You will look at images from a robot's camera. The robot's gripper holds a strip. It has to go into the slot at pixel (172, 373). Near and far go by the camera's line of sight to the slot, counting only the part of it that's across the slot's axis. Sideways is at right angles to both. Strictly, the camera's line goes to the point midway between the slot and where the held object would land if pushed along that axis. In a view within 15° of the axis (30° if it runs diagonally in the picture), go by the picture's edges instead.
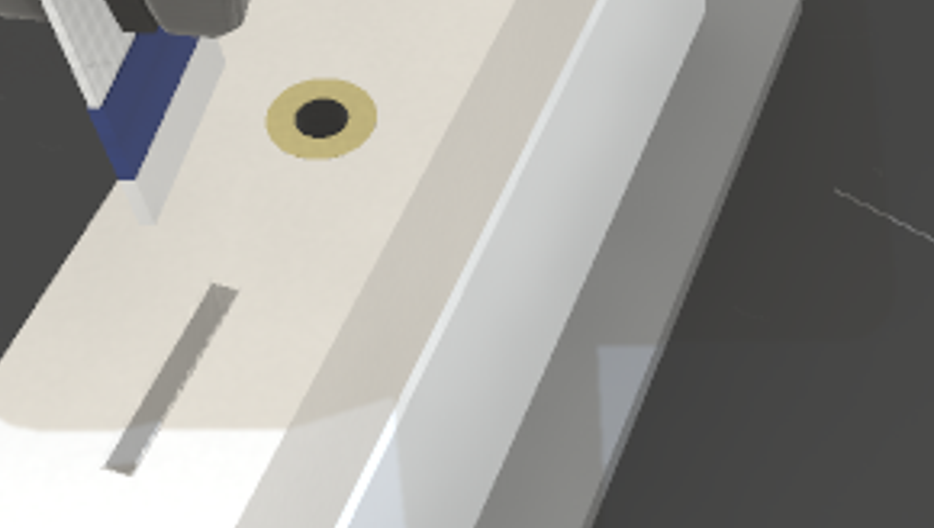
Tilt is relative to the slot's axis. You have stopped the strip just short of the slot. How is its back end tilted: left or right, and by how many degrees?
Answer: Left, 5°
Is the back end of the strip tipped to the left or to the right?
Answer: left
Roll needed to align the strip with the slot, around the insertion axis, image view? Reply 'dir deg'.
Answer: cw 9
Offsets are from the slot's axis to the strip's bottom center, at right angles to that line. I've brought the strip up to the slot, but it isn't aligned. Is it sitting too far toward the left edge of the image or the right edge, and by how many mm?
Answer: The right edge, 5.4 mm
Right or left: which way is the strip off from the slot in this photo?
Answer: It's off to the right.
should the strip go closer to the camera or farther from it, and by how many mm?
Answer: closer to the camera, 10.1 mm
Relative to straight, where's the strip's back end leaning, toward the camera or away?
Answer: It's leaning away from the camera.
